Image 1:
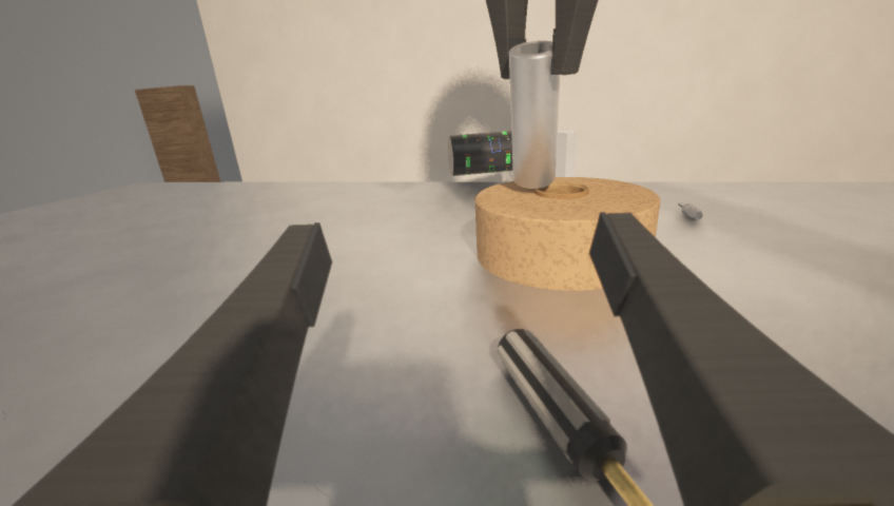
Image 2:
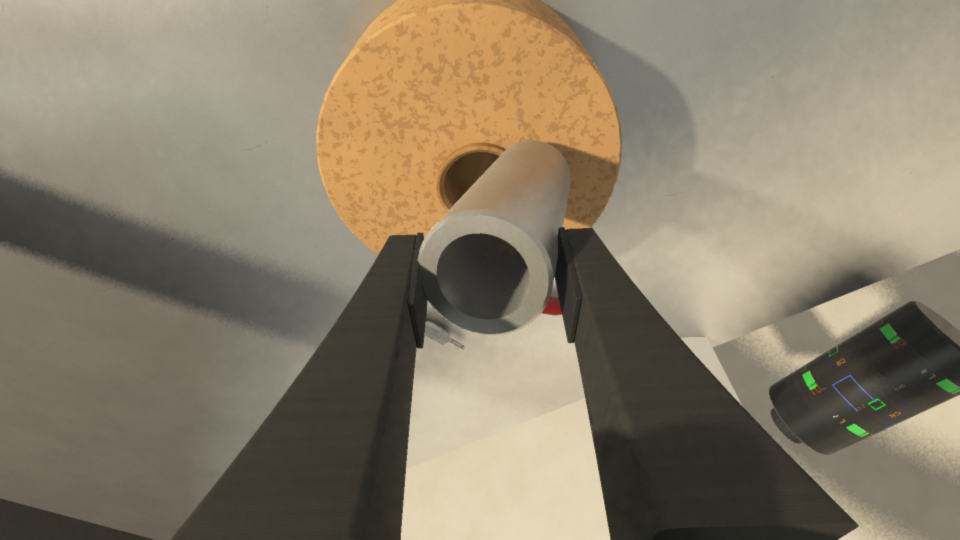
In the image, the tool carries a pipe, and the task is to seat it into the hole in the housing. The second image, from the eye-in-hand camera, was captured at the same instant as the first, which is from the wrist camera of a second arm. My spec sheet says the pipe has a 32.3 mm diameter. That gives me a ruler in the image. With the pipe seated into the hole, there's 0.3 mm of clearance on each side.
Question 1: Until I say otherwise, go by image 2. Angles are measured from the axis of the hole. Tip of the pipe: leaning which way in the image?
Right

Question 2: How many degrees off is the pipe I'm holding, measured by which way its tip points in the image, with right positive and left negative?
11°

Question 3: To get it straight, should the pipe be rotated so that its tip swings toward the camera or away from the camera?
Toward the camera

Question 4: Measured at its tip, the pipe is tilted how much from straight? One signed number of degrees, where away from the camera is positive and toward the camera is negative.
+18°

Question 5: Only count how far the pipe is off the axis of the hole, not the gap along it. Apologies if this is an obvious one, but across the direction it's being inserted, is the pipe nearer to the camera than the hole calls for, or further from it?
nearer
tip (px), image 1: (534, 177)
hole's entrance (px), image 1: (561, 188)
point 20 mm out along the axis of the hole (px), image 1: (562, 161)
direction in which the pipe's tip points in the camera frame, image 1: [0.14, 0.73, 0.67]
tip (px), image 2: (531, 179)
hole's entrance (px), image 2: (481, 188)
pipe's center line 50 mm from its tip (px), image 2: (512, 217)
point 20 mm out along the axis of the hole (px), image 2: (482, 214)
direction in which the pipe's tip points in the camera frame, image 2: [0.22, -0.42, 0.88]
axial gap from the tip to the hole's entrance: 7.2 mm
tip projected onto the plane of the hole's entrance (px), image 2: (529, 171)
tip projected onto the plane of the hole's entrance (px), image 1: (533, 186)

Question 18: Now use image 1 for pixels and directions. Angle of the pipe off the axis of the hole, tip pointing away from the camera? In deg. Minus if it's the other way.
+21

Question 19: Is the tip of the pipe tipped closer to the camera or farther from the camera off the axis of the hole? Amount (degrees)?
farther, 21°
